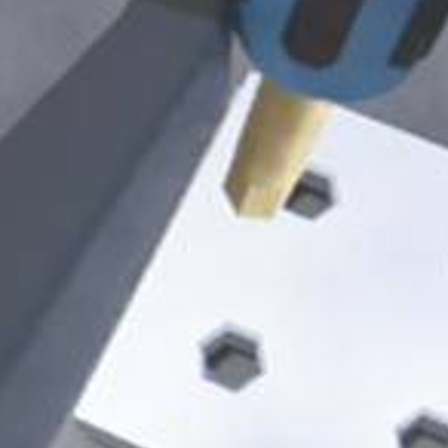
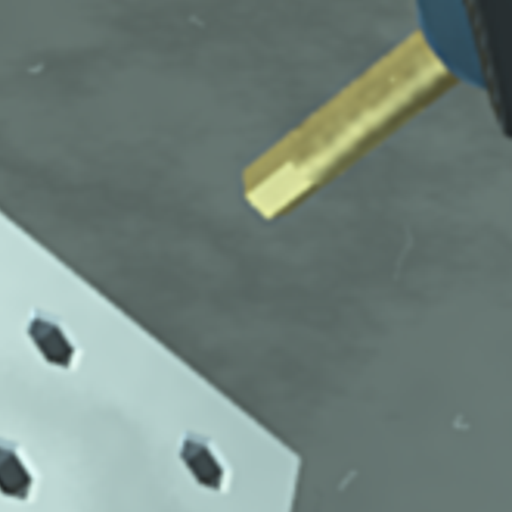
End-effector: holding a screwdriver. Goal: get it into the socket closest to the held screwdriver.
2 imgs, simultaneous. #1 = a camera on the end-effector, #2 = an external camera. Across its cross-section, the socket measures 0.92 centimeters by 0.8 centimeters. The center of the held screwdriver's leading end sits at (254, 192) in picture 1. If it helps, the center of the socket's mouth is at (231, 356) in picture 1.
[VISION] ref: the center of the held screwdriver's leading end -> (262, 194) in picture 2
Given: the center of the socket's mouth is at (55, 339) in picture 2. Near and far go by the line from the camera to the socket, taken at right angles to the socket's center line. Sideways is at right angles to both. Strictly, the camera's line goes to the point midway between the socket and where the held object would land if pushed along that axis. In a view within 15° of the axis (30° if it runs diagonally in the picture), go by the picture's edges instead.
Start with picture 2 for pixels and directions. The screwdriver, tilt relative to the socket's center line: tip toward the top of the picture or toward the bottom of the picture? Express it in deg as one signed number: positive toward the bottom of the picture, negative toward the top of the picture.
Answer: -2
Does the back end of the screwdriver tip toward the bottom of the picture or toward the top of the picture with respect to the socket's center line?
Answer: Down
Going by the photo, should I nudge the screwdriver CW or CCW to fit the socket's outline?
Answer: Nudge it 23° CW.
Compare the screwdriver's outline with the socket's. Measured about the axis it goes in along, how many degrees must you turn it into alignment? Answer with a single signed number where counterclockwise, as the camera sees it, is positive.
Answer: -23 degrees
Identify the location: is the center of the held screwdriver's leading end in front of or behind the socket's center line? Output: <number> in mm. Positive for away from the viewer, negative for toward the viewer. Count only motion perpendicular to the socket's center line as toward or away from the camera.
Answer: 2.7
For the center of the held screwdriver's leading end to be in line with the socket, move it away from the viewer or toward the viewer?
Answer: Toward
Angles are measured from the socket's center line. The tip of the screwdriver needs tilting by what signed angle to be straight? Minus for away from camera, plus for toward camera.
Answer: +7°
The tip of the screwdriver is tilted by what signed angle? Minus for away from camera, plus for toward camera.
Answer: -7°
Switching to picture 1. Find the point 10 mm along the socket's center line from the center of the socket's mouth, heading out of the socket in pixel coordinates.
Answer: (235, 328)
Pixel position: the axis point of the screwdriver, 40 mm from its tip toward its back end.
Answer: (322, 27)
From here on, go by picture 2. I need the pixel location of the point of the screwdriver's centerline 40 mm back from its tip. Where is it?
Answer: (460, 39)
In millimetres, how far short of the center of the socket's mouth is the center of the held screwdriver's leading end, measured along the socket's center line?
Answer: 40.1 mm
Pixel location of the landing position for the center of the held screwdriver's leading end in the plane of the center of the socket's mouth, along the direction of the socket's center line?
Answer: (81, 354)
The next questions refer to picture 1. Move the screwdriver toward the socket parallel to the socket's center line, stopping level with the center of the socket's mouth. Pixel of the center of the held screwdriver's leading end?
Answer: (236, 324)
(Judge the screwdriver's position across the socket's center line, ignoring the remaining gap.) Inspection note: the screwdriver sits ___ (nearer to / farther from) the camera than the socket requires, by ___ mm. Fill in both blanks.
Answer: Farther from, 4.9 mm
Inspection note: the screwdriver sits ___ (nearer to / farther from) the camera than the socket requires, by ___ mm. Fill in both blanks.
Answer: Farther from, 4.9 mm
